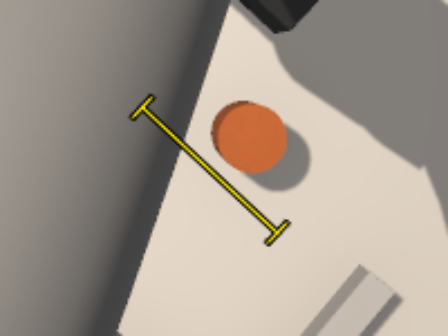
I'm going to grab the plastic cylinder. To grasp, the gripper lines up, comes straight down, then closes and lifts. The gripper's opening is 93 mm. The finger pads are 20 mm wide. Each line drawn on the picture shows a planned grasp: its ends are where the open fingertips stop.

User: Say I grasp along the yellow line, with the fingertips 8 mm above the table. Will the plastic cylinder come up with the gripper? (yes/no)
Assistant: no
